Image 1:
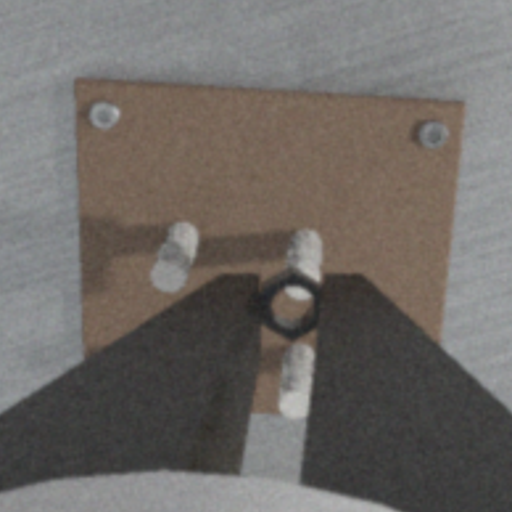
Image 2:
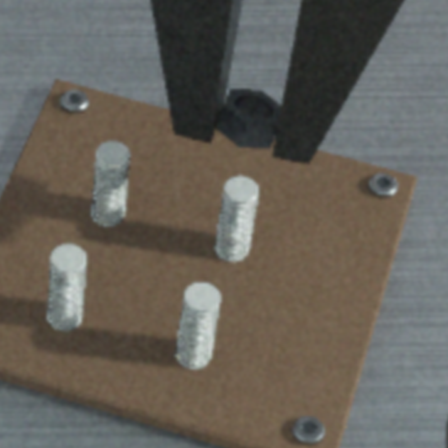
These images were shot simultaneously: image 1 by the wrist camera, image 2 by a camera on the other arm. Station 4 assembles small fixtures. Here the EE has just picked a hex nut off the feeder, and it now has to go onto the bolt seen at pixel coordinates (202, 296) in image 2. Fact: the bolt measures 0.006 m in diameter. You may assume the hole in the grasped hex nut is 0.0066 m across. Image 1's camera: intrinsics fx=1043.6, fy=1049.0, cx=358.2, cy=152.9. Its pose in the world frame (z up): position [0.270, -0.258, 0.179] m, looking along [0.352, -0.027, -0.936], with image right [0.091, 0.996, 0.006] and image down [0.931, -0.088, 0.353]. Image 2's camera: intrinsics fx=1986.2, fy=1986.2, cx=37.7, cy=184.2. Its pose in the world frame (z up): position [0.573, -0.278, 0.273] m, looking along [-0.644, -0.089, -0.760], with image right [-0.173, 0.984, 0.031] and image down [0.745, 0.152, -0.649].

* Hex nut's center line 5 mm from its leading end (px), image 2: [254, 107]
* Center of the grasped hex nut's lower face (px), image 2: [245, 131]
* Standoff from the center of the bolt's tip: 0.0108 m
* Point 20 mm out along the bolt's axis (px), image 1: [288, 477]
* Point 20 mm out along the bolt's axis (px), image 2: [214, 216]
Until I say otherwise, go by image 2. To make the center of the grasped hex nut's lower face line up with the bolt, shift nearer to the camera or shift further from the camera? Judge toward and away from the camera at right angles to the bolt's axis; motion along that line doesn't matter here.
Nearer
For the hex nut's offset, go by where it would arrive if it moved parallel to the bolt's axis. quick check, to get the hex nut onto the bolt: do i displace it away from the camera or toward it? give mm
toward the camera, 27.1 mm
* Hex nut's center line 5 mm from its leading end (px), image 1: [293, 307]
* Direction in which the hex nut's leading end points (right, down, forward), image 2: [-0.22, 0.76, 0.61]
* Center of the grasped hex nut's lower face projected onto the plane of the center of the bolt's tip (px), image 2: [238, 173]
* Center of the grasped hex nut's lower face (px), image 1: [290, 299]
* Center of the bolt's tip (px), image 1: [295, 405]
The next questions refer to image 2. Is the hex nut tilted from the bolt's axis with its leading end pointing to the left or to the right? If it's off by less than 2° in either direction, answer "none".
Left
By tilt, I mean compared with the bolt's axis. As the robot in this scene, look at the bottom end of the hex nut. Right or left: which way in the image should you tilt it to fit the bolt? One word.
right
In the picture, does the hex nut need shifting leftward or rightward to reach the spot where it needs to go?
It needs shifting leftward.
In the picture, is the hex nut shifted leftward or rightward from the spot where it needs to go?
It's shifted rightward.
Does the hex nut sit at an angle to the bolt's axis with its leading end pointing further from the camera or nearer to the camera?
Nearer
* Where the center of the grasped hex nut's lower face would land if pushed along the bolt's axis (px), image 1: [294, 268]
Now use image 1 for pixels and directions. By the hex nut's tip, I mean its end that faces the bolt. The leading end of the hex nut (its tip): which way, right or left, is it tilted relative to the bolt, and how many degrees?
Left, 6.0°
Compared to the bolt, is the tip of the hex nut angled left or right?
Left.
